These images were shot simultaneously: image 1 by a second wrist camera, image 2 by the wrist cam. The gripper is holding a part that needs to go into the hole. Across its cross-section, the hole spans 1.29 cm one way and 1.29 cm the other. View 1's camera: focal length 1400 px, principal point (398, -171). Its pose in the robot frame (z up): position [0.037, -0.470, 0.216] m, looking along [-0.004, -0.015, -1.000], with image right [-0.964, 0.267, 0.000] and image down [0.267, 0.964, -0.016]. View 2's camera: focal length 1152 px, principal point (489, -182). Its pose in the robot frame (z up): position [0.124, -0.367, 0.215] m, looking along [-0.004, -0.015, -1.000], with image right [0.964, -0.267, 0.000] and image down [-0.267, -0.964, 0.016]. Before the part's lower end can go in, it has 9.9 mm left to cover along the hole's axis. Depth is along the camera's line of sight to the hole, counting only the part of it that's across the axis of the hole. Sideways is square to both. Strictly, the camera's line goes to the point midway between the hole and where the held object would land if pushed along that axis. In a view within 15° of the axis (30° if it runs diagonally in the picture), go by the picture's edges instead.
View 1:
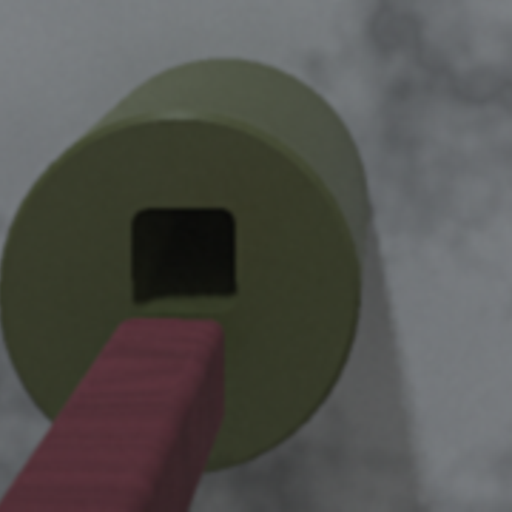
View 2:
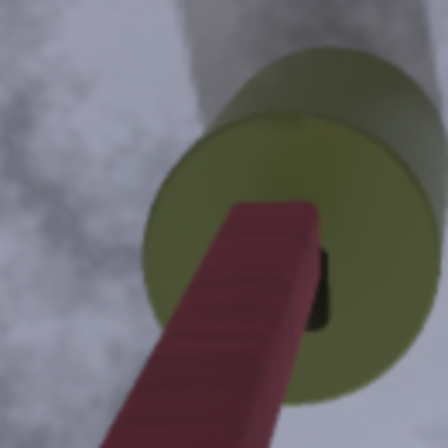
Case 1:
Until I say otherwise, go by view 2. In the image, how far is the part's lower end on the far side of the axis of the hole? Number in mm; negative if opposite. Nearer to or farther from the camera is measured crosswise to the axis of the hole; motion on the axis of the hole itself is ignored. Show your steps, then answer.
View 2: tip at (273, 245), hole at (285, 288)
View 1: tip at (169, 374), hole at (183, 260)
Let g be the gap along the axis, d the offset away from view 2's camera, and s the offset to the right in view 2
s ≈ -4.1 mm
In view 2 it looks -4.5 mm out along the axis: 0.42 g + 0.91 d + 0.02 s = -4.5
In view 1 it looks 11.7 mm out along the axis: 0.31 g - 0.95 d + 0.06 s = 11.7
Solving: g = 9.8 mm, d = -9.4 mm
=> -9.4
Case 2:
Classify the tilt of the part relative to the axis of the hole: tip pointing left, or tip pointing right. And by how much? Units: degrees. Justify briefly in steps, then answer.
Tip at (273, 245)
30 mm back along its center line: (230, 350)
If it were straight, that would be at (224, 347)
The difference has a component of 6.8 px right
At about 8.78 px/mm, that's 6.8 / 8.78 = 0.8 mm
Its tail end leans asin(0.8 / 30) = 2° that way, so its tip points left
=> Left, 2°
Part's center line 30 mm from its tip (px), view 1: (110, 490)
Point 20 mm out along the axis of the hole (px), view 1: (155, 314)
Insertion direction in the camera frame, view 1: [0.00, 0.02, 1.00]
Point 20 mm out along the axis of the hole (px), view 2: (259, 353)
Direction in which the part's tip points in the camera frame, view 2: [-0.02, -0.03, 1.00]
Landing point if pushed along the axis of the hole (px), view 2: (286, 220)
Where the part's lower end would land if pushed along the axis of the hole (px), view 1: (183, 344)
